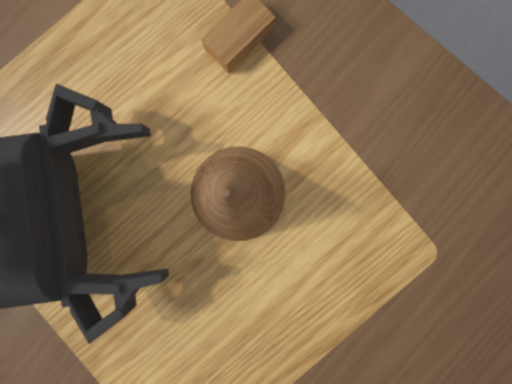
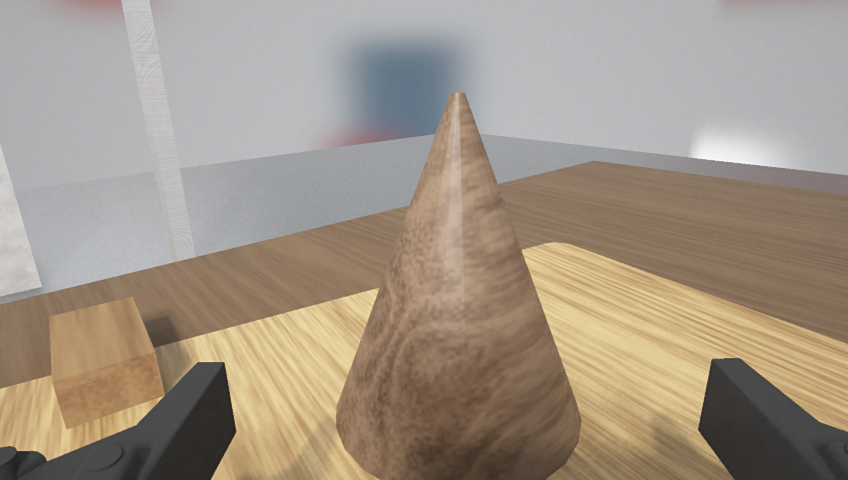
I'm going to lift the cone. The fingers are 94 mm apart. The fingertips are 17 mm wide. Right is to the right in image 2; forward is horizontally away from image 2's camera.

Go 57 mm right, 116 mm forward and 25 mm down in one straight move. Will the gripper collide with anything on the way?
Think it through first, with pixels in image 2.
Path of the gripper's tip: (465, 397) to (575, 277)
Height above the table: 42 mm to 17 mm
After 49 mm, a finger hits the cone at (364, 355).
Answer: Yes.
